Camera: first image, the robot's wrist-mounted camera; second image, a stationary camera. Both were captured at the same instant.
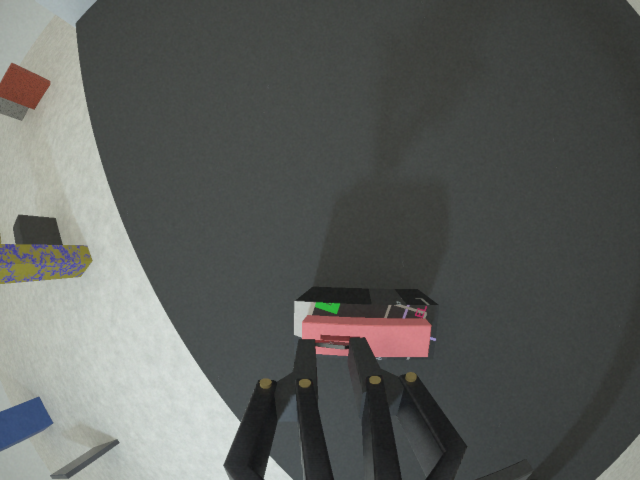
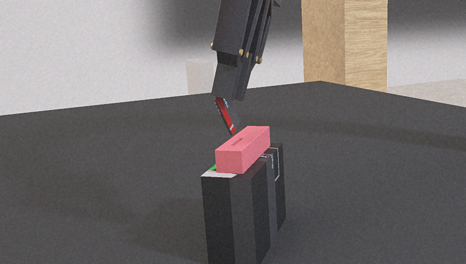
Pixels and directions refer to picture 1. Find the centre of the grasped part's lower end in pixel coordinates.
[339, 343]
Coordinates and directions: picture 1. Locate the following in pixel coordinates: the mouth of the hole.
[340, 338]
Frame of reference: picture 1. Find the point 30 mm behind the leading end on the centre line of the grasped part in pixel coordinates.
[322, 345]
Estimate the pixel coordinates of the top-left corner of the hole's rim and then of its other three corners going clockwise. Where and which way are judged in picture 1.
[320, 334], [360, 336], [359, 341], [320, 339]
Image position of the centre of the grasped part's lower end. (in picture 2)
[235, 128]
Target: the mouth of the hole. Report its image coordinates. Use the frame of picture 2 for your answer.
[236, 141]
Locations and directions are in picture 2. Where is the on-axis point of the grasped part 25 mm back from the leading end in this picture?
[222, 101]
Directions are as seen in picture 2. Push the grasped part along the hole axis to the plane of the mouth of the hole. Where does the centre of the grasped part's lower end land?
[236, 141]
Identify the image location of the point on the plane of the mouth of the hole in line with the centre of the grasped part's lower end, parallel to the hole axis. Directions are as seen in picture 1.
[340, 337]
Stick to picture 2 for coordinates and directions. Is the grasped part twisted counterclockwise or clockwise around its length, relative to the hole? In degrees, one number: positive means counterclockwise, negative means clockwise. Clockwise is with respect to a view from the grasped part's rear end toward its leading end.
0
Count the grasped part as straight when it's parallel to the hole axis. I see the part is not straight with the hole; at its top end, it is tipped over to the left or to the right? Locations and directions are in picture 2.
It is tipped to the left.
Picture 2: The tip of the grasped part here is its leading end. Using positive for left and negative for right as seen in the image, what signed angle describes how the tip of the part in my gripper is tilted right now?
-20°
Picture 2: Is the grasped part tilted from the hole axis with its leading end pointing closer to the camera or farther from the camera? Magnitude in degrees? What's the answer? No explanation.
farther, 7°
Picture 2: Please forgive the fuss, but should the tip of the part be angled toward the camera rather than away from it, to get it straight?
Yes
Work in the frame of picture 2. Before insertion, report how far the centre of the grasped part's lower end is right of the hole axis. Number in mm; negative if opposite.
-0.2
